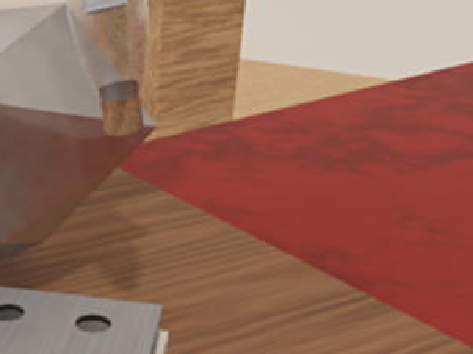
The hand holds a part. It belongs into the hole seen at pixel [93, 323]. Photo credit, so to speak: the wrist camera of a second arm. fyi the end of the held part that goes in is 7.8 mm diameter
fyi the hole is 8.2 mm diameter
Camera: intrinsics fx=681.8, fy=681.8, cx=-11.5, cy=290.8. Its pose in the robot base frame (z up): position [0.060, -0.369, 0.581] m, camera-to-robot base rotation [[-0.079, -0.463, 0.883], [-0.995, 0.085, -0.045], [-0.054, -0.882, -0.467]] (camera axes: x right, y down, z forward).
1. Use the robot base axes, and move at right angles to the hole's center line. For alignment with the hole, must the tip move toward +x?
no
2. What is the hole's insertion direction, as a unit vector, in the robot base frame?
[0.00, 0.00, -1.00]
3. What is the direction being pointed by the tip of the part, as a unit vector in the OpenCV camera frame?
[0.22, 0.88, 0.43]
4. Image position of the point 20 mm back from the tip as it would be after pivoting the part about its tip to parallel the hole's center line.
(128, 27)
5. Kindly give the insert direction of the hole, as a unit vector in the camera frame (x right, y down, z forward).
[0.05, 0.88, 0.47]
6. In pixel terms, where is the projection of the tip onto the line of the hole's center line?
(96, 140)
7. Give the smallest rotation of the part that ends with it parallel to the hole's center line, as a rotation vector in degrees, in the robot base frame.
[10, -3, 0]
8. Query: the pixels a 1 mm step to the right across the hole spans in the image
4.5
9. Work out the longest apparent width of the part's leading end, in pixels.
39 px
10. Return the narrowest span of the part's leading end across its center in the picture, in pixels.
10 px
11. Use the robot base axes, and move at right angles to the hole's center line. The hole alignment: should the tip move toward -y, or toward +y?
+y
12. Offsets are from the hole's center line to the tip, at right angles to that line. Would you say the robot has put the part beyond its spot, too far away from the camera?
Yes
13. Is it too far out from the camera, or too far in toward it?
Too far out from the camera, 7.6 mm.
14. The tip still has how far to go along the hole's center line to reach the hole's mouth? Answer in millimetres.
42.1 mm
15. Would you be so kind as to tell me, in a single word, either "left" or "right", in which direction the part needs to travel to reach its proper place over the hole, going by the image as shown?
left
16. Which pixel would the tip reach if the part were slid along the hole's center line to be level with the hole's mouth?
(117, 307)
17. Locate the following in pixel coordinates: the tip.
(124, 130)
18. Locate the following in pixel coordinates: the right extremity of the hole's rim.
(111, 324)
